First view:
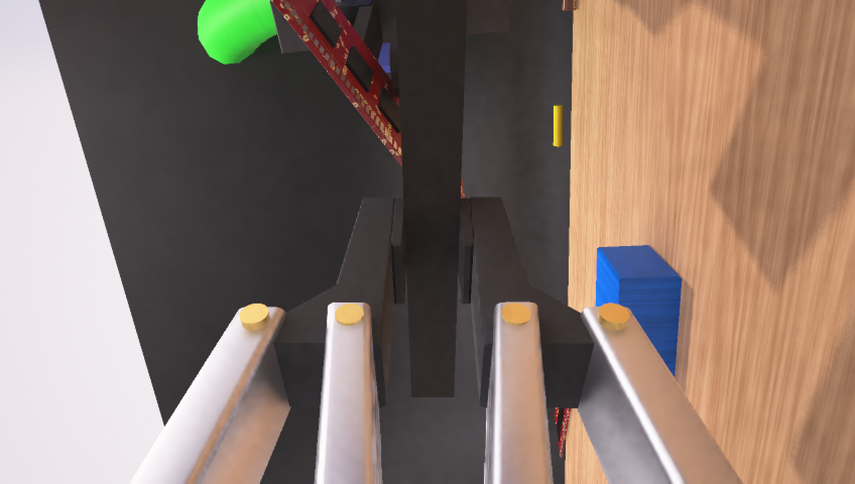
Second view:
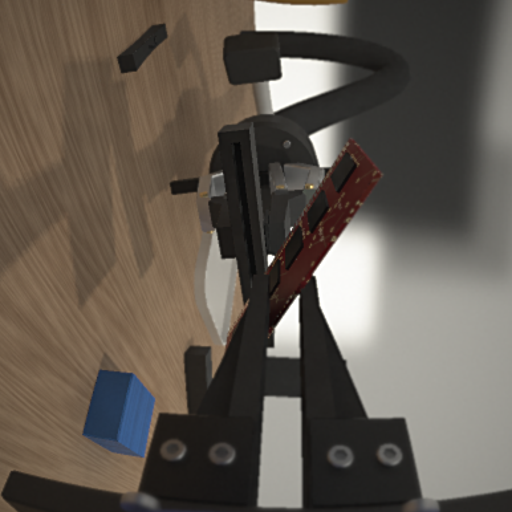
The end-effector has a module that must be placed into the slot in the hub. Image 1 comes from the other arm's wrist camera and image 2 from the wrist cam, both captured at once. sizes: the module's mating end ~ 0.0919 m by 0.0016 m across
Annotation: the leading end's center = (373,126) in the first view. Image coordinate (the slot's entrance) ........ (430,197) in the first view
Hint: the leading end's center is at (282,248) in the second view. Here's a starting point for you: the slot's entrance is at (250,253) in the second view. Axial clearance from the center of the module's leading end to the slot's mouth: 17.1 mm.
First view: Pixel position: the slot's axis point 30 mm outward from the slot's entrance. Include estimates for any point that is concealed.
(430,141)

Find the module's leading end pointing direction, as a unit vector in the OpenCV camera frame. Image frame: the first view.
[-0.01, 0.61, -0.79]

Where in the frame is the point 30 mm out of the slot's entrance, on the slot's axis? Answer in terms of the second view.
(242,294)

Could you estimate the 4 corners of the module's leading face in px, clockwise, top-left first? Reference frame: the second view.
(345,143), (350,145), (233,330), (230,329)

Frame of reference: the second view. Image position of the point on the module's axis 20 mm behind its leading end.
(281,277)

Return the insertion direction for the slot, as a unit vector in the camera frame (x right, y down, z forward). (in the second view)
[0.03, -0.61, 0.79]

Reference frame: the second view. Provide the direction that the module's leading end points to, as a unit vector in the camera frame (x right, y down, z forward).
[0.02, -0.61, 0.80]

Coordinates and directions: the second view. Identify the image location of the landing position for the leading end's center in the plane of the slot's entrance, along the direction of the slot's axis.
(282,228)

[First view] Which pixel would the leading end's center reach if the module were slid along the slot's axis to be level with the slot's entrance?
(367,159)

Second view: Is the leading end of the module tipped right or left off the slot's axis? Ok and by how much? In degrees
1° left

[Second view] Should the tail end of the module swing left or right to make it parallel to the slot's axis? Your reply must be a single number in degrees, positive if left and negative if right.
1

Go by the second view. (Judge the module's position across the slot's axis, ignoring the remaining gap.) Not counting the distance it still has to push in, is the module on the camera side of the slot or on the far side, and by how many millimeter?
On the camera side, 13.2 mm.

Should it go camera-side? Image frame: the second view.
No.

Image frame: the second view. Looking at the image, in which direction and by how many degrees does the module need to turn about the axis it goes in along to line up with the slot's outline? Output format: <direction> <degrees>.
counterclockwise 33

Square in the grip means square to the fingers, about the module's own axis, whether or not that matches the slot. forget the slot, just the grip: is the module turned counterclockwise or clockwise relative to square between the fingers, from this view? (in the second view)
clockwise

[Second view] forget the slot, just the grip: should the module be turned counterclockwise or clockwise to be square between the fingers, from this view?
counterclockwise
